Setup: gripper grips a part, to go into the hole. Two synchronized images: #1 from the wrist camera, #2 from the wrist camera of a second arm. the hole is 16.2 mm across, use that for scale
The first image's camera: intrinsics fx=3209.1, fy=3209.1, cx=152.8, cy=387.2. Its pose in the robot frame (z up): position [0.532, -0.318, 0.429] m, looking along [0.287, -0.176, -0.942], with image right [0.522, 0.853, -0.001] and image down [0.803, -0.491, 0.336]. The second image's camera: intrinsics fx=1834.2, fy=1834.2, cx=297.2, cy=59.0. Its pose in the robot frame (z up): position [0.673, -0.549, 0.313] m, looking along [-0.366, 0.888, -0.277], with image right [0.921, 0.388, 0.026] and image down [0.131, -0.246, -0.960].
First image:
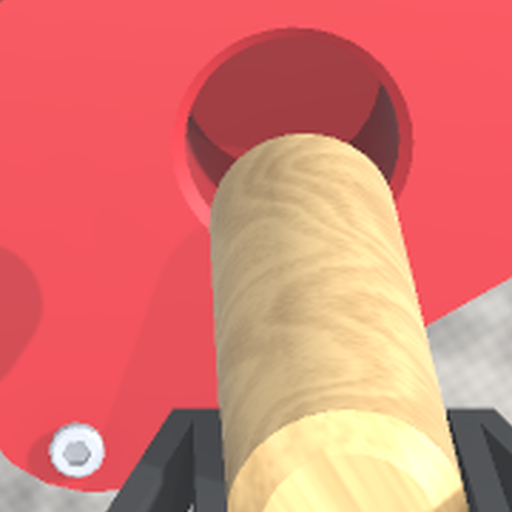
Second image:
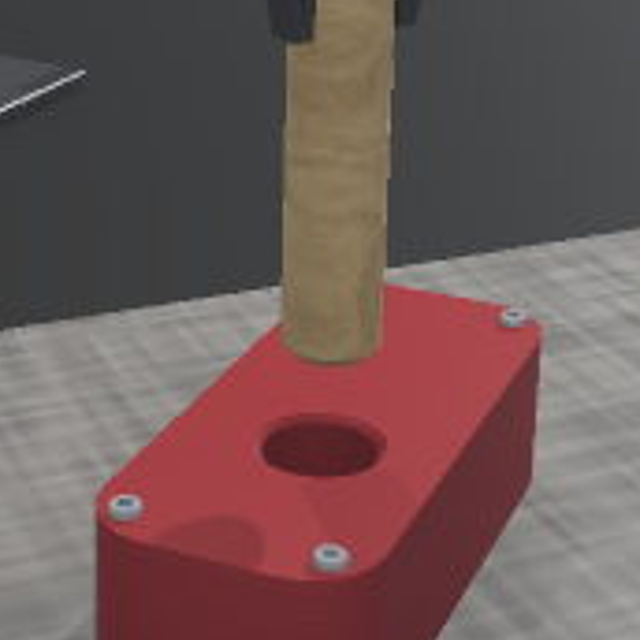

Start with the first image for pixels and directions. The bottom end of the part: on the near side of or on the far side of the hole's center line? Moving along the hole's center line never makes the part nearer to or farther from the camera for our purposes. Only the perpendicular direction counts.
Far side

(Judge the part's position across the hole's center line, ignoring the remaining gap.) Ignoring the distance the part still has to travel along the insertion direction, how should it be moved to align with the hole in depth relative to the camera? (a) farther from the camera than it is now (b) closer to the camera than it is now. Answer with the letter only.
b

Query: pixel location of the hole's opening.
(292, 145)

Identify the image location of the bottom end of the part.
(301, 216)

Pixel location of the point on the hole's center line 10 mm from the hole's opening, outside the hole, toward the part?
(298, 182)

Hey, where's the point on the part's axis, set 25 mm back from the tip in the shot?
(318, 329)

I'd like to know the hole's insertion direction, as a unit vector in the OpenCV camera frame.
[0.00, -0.34, 0.94]

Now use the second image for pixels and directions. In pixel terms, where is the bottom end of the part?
(330, 351)

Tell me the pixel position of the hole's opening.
(320, 444)

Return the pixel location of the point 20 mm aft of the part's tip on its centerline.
(335, 208)

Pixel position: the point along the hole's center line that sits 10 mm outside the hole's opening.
(322, 375)

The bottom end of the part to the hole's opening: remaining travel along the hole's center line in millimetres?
14 mm

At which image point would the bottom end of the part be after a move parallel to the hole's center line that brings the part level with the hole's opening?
(327, 447)

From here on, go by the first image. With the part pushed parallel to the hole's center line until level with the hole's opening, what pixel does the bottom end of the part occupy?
(293, 163)

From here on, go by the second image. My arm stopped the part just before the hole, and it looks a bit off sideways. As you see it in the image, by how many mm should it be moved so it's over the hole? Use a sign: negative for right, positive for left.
+1 mm

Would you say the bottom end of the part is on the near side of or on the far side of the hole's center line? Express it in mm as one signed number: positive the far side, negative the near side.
-1

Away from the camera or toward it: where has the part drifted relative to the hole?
Toward it
